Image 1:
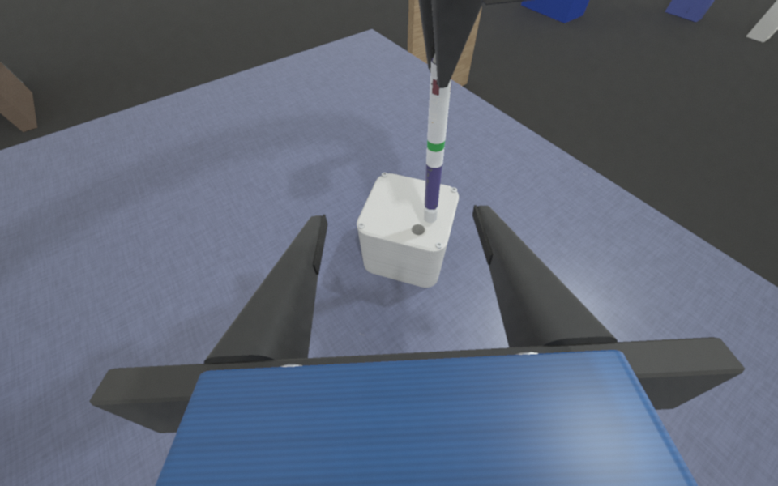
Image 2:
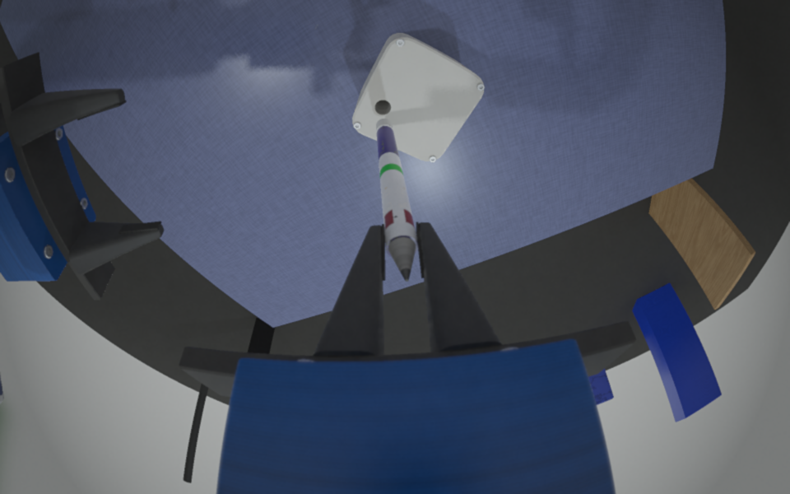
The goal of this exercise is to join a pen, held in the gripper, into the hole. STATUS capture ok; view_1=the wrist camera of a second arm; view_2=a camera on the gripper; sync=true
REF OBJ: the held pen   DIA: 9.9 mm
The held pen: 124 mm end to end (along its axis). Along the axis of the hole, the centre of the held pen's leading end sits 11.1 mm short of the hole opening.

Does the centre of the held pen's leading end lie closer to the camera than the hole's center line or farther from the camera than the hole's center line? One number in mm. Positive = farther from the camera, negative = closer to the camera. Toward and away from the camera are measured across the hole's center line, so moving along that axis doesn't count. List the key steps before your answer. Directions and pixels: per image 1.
Image 1: leading end at [430, 218], hole at [418, 229]
Image 2: leading end at [383, 125], hole at [382, 107]
Let g be the gap along the axis, d the offset away from image 1's camera, and s the offset to the right in image 1
s ≈ 7.8 mm
In image 1 it looks 8.9 mm out along the axis: 0.58 g + 0.81 d - 0.02 s = 8.9
In image 2 it looks 1.0 mm across the axis (right is positive): 0.96 d - 0.28 s = 1.0
Solving: g = 11.0 mm, d = 3.3 mm
So: 3.3
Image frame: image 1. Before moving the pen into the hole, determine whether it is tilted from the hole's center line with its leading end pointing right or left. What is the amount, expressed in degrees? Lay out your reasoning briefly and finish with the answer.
Leading end at [430, 218]
50 mm back along its center line: [434, 165]
If it were straight, that would be at [437, 168]
The difference has a component of 3.9 px left
At about 1.66 px/mm, that's 3.9 / 1.66 = 2.3 mm
Its rear end leans asin(2.3 / 50) = 3° that way, so its leading end points right
So: Right, 3°
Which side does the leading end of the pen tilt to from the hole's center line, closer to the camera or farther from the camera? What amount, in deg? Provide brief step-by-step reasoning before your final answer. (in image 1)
Leading end at [430, 218]
50 mm back along its center line: [434, 165]
If it were straight, that would be at [437, 168]
The difference has a component of 2.4 px farther from the camera
At about 1.15 px/mm, that's 2.4 / 1.15 = 2.1 mm
Its rear end leans asin(2.1 / 50) = 2° that way, so its leading end points closer to the camera
So: Closer, 2°
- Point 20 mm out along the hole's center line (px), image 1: [419, 213]
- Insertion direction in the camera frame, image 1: [0.00, 0.56, 0.83]
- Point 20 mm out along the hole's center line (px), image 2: [382, 117]
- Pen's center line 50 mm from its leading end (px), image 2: [389, 159]
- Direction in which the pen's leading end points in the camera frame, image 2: [-0.08, -0.69, 0.72]
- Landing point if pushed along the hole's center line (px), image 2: [384, 119]
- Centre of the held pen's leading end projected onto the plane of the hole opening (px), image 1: [428, 227]
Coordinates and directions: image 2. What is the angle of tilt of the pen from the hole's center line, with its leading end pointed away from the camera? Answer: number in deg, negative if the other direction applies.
2
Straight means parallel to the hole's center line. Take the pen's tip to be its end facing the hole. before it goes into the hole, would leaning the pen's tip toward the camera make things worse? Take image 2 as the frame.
no
